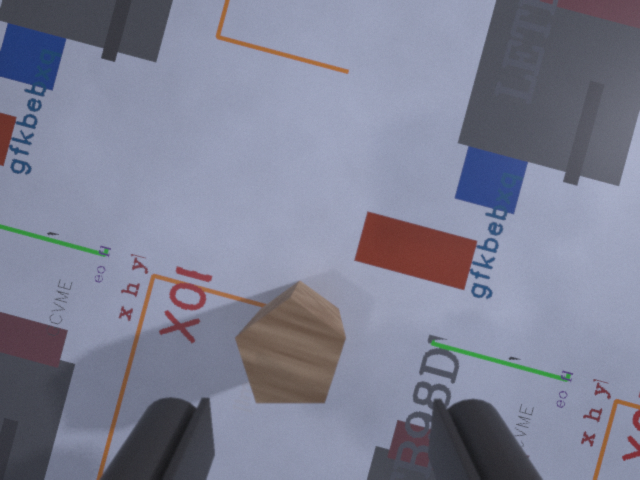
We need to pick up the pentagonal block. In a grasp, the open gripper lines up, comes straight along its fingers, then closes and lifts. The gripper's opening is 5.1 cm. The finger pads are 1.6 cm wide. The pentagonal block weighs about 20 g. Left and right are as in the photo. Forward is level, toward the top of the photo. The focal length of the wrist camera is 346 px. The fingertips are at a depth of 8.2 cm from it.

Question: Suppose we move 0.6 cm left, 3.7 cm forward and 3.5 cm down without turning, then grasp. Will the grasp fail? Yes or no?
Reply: Yes

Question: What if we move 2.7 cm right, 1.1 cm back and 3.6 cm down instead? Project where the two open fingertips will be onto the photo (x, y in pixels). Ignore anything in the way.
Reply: (327, 400) and (478, 401)

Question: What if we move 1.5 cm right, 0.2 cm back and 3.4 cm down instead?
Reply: (290, 377) and (443, 377)
